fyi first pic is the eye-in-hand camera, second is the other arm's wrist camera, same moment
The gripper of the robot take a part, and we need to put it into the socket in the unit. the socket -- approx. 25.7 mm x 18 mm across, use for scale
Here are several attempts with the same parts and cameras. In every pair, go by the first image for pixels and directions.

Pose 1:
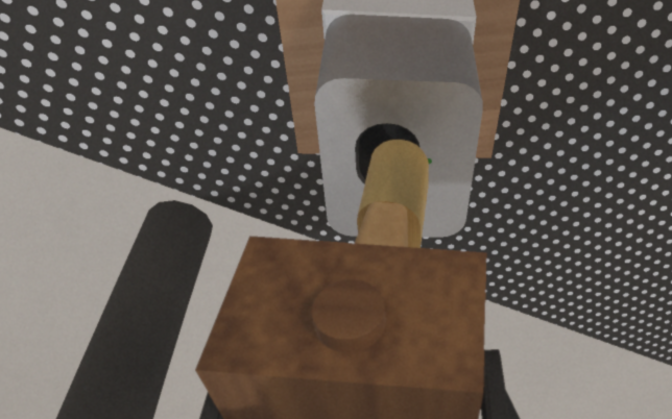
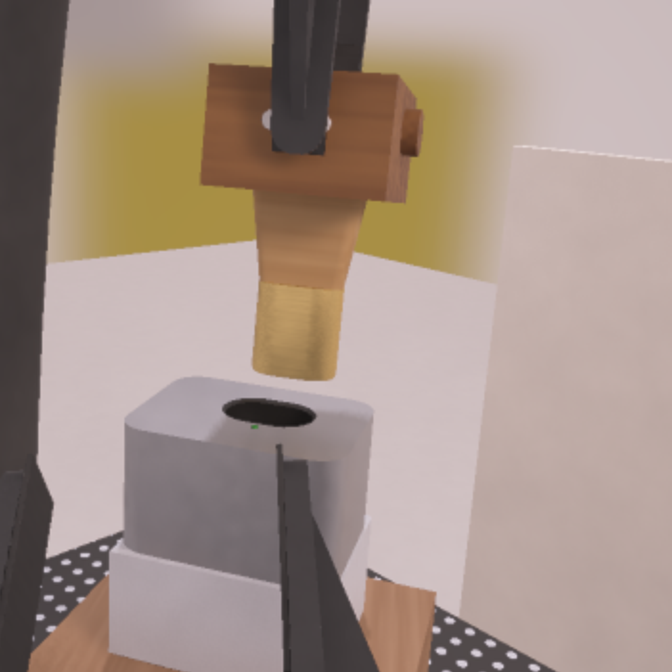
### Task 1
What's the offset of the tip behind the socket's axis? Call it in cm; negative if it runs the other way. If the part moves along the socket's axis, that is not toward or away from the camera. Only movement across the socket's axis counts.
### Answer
-0.8
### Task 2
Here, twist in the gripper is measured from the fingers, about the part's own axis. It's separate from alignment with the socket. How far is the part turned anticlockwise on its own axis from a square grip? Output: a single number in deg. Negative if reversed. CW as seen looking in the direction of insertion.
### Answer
-2.5
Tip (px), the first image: (400, 171)
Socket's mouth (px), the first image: (387, 159)
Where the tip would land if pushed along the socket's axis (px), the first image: (400, 140)

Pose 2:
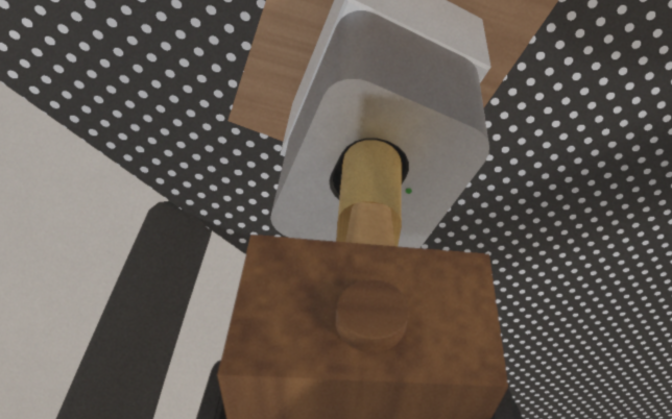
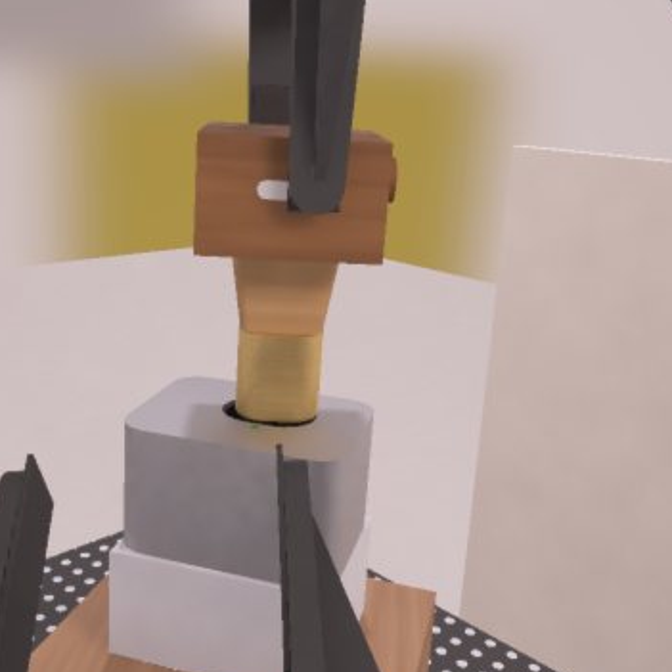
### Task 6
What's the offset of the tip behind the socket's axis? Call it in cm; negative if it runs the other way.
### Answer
-0.2
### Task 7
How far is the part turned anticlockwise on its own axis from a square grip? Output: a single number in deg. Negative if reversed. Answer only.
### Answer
-11.3
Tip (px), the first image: (371, 171)
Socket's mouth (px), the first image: (368, 175)
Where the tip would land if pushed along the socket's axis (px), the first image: (371, 170)

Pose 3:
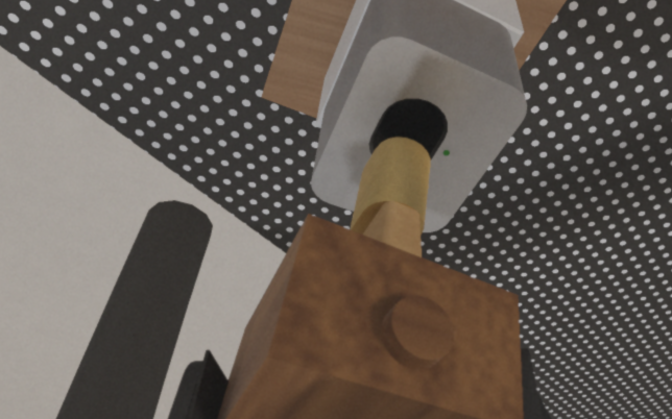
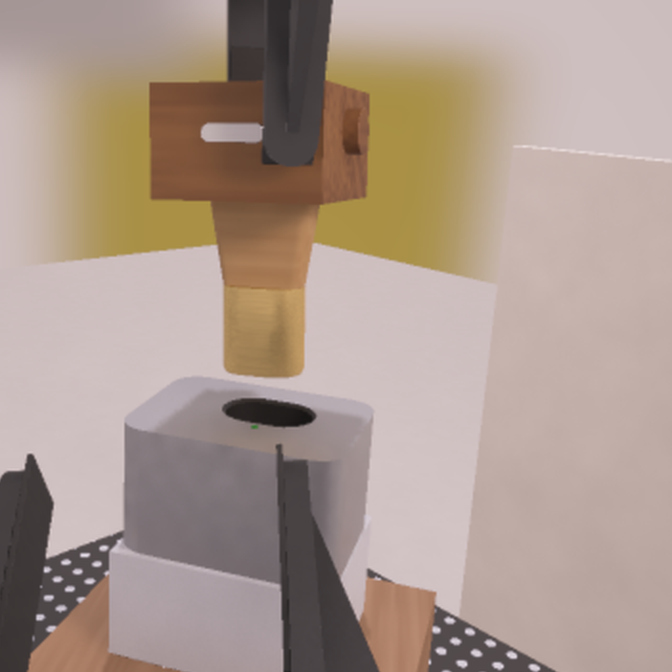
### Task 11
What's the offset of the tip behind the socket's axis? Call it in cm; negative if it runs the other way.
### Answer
+0.2
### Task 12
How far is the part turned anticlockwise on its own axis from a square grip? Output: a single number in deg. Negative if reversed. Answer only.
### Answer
-30.0
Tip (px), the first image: (396, 167)
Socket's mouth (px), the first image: (408, 137)
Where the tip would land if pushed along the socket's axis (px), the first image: (396, 142)
